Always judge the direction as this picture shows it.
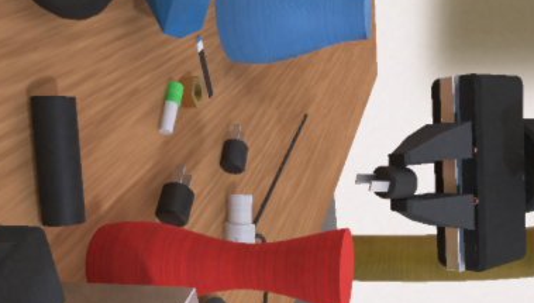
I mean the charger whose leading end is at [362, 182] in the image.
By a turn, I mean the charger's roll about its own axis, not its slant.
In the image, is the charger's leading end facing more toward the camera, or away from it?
Toward

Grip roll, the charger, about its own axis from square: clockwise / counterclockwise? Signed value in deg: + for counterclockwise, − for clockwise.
-19

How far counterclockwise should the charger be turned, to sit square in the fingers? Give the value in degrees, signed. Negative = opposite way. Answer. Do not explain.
+19
